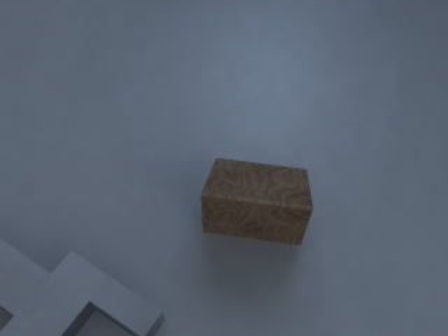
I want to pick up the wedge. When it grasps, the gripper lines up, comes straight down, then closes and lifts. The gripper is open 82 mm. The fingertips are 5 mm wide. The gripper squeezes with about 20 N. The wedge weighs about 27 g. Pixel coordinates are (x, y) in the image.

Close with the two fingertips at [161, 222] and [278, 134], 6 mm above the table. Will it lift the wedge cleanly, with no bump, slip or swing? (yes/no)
no
